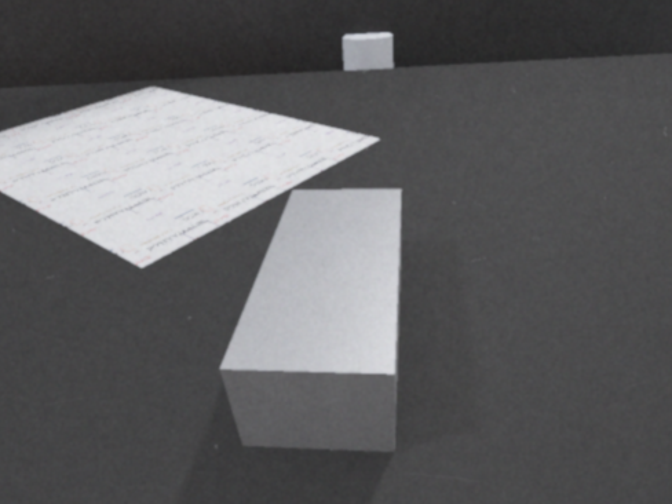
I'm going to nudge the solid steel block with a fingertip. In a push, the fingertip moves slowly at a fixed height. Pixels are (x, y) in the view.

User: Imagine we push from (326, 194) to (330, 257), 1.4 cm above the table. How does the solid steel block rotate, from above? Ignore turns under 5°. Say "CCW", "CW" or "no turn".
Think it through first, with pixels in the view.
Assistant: In the view, it goes mostly down.
The center of mass is at (334, 297). Projected to the push's height, it's at (335, 304).
The push's line passes through the center of mass.
Pushing down, through the center of mass, slides it with almost no turn.
Answer: no turn
